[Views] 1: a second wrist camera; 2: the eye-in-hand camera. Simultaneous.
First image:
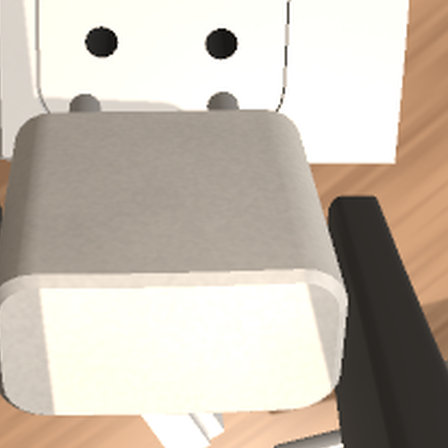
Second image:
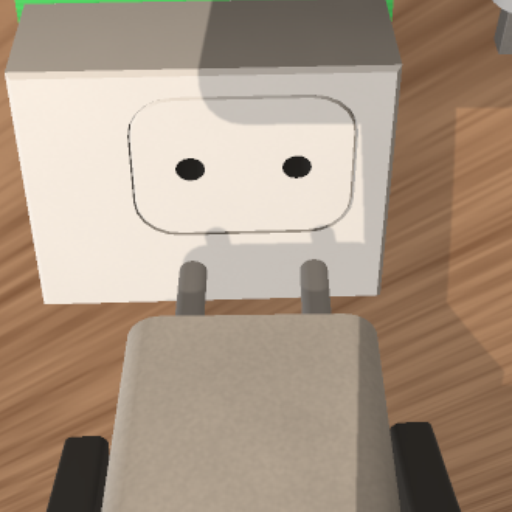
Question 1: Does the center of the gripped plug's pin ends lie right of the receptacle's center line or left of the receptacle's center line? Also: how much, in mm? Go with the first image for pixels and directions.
left, 1 mm
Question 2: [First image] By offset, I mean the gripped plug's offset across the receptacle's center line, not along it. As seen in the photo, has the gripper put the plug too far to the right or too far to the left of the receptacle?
It has put it too far to the left.
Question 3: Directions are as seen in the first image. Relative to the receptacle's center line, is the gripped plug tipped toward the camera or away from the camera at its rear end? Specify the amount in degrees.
away, 4 degrees
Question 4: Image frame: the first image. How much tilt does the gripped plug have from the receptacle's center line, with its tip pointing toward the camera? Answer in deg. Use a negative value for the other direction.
+4
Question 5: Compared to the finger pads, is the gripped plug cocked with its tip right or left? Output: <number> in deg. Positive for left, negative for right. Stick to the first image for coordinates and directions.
+2
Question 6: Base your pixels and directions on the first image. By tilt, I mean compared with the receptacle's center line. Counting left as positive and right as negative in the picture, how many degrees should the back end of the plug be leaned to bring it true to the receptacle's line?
2°
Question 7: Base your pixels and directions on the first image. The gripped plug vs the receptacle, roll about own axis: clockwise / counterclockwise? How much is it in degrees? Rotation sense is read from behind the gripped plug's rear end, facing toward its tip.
counterclockwise, 1 degree
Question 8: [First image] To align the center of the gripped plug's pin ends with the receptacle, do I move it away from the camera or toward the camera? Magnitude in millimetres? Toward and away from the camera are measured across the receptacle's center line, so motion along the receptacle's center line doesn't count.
0 mm
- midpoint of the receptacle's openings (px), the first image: [161, 43]
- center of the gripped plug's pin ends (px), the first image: [153, 105]
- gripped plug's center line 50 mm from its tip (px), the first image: [167, 330]
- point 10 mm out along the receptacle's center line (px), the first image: [161, 65]
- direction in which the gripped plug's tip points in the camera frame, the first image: [-0.04, -0.35, 0.94]
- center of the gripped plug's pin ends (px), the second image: [253, 268]
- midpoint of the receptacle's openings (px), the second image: [243, 168]
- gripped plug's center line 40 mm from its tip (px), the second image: [251, 489]
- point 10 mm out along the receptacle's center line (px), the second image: [245, 207]
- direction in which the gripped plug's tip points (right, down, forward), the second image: [0.00, -0.50, 0.87]
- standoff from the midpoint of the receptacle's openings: 24 mm
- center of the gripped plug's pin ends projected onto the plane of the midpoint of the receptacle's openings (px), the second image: [249, 166]
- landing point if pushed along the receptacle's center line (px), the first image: [154, 45]
